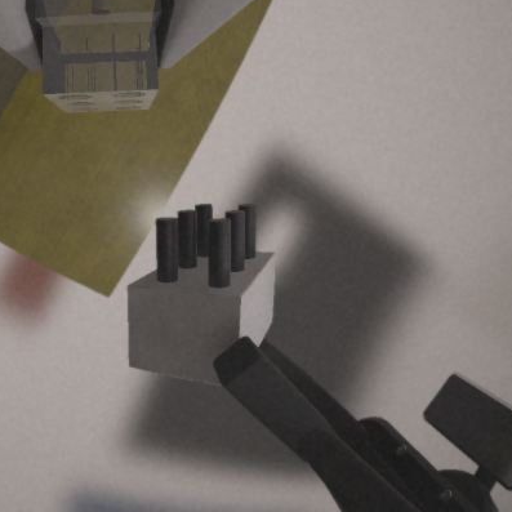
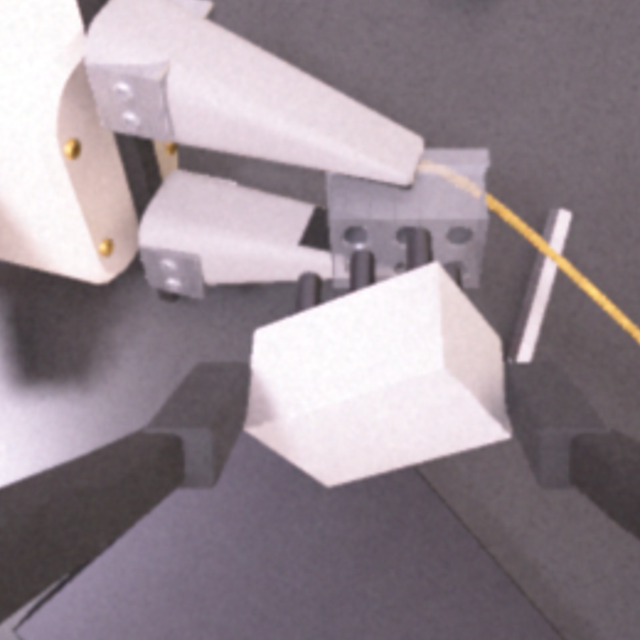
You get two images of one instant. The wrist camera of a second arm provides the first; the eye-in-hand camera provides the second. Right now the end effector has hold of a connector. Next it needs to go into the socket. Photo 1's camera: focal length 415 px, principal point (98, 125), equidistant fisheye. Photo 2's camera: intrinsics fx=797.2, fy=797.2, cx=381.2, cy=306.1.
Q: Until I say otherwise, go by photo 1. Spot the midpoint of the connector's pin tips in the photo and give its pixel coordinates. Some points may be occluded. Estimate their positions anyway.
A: (210, 211)

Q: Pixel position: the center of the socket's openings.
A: (104, 103)

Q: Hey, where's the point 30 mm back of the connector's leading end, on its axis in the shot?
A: (209, 328)

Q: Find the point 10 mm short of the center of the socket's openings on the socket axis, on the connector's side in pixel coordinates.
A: (105, 143)

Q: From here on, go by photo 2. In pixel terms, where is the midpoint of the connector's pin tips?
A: (378, 276)

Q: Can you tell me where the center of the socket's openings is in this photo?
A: (407, 255)

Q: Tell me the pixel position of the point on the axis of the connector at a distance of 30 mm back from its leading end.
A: (378, 410)

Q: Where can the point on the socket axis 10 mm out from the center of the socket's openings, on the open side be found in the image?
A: (408, 287)

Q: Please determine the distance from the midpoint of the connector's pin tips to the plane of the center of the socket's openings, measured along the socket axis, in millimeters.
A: 27.4 mm

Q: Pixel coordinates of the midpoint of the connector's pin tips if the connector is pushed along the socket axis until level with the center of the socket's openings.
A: (379, 178)

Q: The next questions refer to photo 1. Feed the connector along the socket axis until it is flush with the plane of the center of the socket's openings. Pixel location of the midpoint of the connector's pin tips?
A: (205, 95)

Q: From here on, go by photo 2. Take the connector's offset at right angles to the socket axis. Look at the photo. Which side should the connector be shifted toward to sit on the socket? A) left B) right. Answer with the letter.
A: B

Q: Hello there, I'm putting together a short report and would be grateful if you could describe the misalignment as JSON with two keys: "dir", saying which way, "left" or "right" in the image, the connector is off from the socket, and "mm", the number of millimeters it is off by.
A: {"dir": "left", "mm": 6.1}

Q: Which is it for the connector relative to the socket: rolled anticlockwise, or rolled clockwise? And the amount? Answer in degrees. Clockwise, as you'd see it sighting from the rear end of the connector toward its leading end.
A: Anticlockwise, 30.7°

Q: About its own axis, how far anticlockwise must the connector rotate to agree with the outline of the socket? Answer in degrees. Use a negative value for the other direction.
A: -30.7

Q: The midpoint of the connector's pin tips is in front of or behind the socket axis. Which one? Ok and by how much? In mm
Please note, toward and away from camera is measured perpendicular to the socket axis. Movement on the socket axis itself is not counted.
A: In front, 24.6 mm

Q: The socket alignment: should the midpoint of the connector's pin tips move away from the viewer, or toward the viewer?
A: Away

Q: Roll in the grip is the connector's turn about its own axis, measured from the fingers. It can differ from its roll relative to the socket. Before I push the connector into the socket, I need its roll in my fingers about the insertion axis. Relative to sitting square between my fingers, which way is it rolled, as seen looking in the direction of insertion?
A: Counterclockwise

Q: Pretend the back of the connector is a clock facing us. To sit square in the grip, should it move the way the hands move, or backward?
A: It should move the way the hands move, 30.7°.
